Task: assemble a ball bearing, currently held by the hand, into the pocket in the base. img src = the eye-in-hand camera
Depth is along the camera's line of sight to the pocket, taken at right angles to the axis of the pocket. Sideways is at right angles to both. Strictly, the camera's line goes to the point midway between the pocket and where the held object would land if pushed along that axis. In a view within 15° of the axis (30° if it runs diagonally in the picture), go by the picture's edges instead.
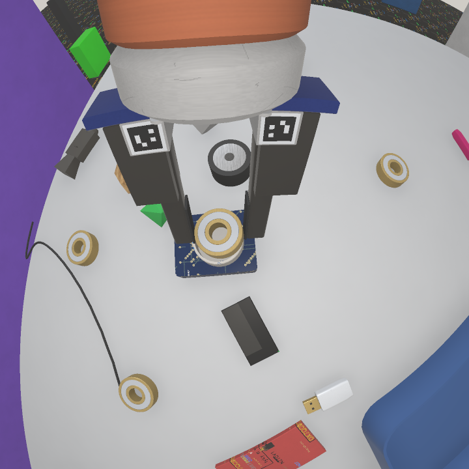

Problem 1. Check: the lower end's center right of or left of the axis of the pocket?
Right
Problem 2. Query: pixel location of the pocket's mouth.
x=217, y=238
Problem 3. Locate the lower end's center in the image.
x=220, y=235
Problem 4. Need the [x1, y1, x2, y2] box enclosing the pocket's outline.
[194, 216, 240, 261]
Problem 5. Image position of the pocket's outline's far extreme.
x=206, y=219
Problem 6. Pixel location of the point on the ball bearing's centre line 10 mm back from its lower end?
x=218, y=232
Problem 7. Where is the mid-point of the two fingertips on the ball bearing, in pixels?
x=219, y=235
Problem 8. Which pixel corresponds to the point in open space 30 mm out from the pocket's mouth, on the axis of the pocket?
x=210, y=226
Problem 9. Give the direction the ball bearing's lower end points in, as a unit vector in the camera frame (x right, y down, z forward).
[0.12, 0.24, 0.96]
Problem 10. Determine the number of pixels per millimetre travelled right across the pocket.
1.4
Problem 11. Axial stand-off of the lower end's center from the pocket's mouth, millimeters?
Can't tell exactly at this size: probably 0 to 17 mm. A closer look would help.
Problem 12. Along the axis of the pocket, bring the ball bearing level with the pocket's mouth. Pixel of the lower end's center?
x=221, y=236
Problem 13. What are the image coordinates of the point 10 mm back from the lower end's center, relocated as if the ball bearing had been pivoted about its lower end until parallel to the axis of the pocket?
x=218, y=232
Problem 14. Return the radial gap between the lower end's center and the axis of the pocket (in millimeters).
3.1 mm
